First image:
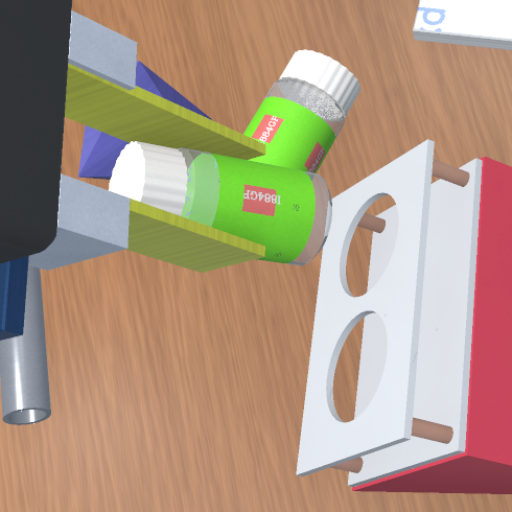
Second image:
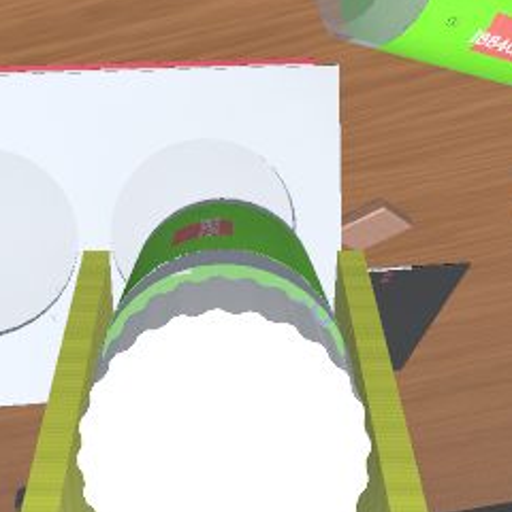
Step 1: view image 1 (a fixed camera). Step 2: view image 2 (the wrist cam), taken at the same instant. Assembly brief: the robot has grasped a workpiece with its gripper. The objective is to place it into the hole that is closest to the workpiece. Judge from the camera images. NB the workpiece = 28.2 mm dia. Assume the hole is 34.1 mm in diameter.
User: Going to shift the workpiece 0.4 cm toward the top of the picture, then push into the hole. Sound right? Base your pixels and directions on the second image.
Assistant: Not yet. Swing the workpiece's tail end 8° to the right, pivoting on its leading end. Then make that move, and guide it straight in.
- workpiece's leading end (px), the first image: (312, 220)
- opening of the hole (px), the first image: (368, 244)
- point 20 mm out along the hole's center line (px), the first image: (312, 226)
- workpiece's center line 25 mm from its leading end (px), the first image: (236, 207)
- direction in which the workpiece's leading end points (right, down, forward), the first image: [0.78, 0.17, 0.61]
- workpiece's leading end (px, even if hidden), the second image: (223, 284)
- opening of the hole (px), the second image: (204, 230)
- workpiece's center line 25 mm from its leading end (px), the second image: (223, 335)
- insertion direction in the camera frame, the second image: [-0.14, -0.06, 0.99]
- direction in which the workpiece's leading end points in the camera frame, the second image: [0.01, -0.06, 1.00]
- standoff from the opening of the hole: 2.2 cm
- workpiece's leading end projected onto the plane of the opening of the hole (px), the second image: (205, 251)
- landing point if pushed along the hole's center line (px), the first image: (374, 240)
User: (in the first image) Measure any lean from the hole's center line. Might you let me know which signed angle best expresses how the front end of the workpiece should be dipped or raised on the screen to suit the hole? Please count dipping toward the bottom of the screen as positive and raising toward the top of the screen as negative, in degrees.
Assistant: +8°
